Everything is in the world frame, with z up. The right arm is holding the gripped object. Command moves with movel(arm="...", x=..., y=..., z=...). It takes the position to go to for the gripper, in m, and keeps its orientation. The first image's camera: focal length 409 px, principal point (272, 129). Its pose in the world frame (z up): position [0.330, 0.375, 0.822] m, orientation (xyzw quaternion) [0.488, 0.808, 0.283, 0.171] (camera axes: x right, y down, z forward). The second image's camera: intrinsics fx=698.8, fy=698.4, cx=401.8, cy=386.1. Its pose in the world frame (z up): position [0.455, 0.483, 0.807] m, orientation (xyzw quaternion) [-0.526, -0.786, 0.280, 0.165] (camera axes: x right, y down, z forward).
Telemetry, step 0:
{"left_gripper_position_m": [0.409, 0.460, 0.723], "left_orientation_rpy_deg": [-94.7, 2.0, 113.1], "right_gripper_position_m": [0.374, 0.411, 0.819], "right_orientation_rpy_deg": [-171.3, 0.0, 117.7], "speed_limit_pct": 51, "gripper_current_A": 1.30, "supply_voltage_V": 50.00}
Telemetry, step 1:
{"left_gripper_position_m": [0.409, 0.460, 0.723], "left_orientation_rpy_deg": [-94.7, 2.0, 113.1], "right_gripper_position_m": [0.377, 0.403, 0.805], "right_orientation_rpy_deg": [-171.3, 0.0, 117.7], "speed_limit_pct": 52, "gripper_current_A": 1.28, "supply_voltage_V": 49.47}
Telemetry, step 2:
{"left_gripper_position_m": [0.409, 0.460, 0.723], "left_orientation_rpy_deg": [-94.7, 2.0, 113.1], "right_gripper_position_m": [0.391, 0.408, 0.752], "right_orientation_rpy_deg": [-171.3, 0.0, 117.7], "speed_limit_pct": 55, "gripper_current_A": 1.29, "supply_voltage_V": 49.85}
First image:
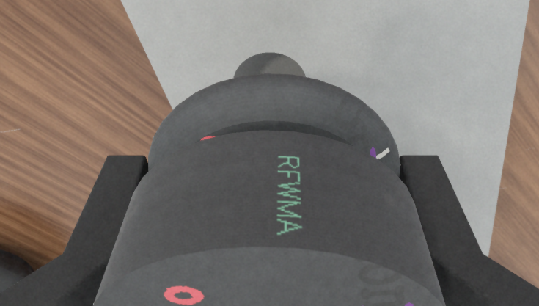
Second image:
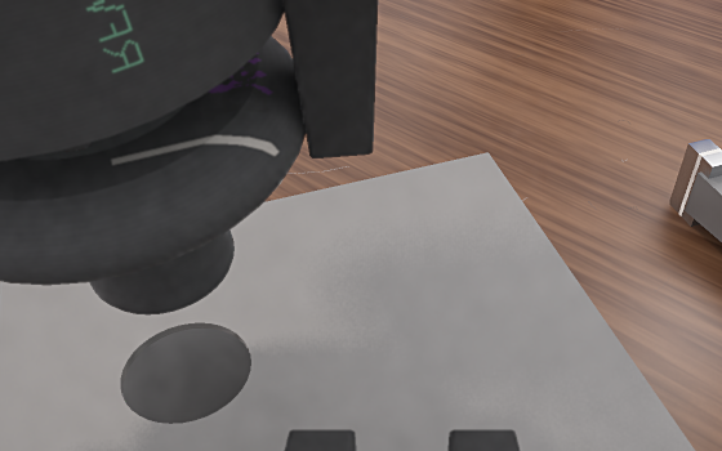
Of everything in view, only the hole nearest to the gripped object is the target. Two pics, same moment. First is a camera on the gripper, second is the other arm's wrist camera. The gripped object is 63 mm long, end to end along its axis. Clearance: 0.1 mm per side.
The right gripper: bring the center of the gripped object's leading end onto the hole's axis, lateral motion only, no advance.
movel(arm="right", x=0.397, y=0.409, z=0.752)
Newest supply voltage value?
49.85 V
